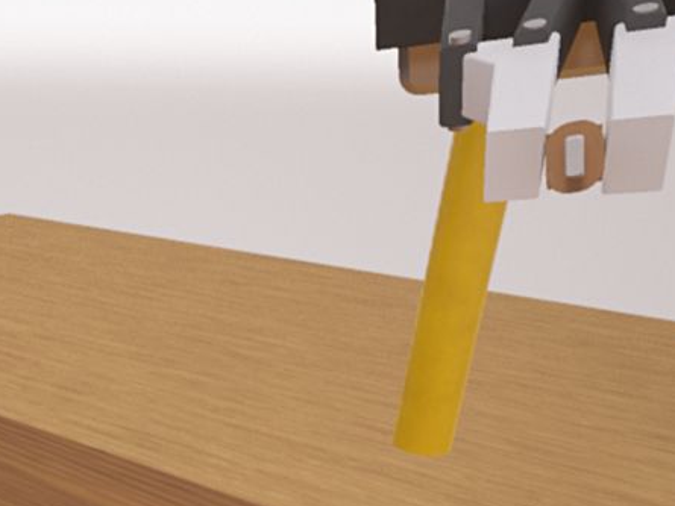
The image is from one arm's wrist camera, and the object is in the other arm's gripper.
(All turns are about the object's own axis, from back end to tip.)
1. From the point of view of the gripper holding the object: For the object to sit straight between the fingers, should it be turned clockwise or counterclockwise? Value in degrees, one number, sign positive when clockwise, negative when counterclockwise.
-6
